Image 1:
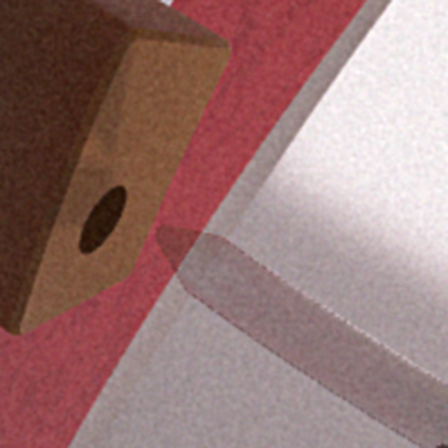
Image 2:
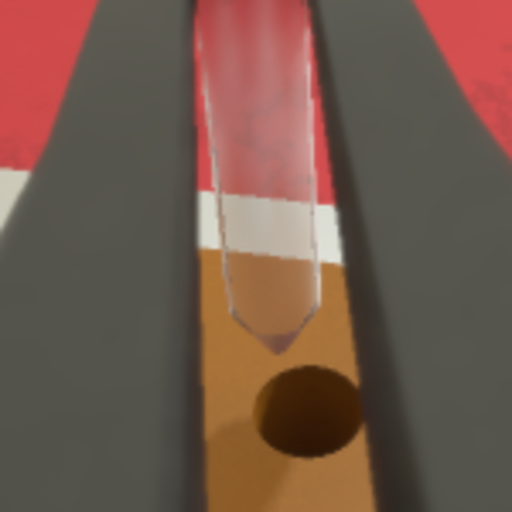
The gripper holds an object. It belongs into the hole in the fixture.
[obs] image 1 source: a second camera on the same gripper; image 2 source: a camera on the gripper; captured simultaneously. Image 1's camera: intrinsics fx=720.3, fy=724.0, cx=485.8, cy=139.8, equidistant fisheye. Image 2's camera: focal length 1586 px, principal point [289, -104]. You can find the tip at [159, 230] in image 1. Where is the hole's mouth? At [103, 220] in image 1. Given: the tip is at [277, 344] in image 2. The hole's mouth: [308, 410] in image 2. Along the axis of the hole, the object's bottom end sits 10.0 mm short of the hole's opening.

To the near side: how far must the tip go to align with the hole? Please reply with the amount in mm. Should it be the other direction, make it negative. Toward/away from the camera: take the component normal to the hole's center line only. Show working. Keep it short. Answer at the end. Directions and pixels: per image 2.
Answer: Image 2: tip at [277, 344], hole at [308, 410]
Image 1: tip at [159, 230], hole at [103, 220]
Let g be the gap along the axis, d the offset away from image 2's camera, and s the offset to the right in image 2
s ≈ -3.3 mm
In image 2 it looks 7.8 mm out along the axis: 0.61 g + 0.79 d + 0.01 s = 7.8
In image 1 it looks 9.1 mm out along the axis: 0.93 g + 0.28 d + 0.24 s = 9.1
Solving: g = 10.0 mm, d = 2.2 mm
=> 2.2
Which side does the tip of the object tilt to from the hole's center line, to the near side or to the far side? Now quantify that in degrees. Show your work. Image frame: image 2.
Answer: Tip at [277, 344]
50 mm back along its center line: [254, 55]
If it were straight, that would be at [254, 22]
The difference has a component of 31.2 px to the near side
At about 6.2 px/mm, that's 31.2 / 6.2 = 5.0 mm
Its back end leans asin(5.0 / 50) = 6° that way, so its tip points to the far side
=> 6° to the far side
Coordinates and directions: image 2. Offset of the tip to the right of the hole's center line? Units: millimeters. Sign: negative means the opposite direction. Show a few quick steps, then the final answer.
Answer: Tip at [277, 344], hole at [308, 410]
Gap along the axis ≈ 10.0 mm
Pushed straight in, it lands at [281, 398]
Its miss has a component of 26.5 px left
Scale that way ≈ 8.05 px/mm
Offset = 26.5 / 8.05 = 3.3 mm
=> -3.3
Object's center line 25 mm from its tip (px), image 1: [277, 315]
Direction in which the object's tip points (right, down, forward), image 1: [-0.85, -0.52, 0.07]
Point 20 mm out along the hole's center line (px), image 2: [302, 300]
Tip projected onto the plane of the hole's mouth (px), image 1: [114, 200]
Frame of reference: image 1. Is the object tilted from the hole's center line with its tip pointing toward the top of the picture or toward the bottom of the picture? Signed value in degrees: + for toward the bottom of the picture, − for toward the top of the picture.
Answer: -3
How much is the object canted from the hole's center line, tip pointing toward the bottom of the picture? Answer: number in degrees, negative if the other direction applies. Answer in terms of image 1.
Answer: -3
